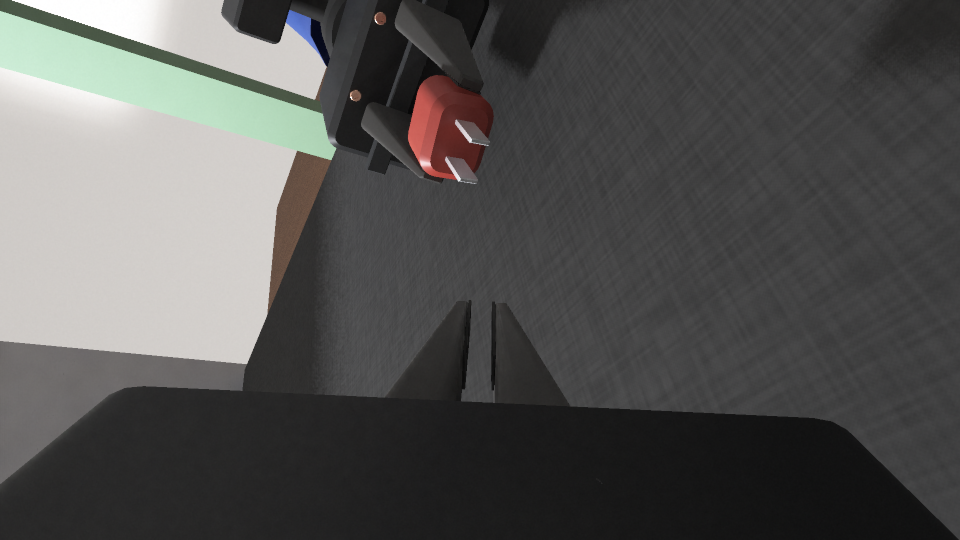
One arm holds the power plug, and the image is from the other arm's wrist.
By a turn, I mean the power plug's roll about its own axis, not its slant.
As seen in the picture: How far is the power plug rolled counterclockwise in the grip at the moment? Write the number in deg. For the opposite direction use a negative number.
+7.8
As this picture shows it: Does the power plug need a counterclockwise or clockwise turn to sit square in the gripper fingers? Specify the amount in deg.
clockwise, 7.8°
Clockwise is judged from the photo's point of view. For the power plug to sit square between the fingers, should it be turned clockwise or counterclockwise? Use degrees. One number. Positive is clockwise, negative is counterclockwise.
+7.8
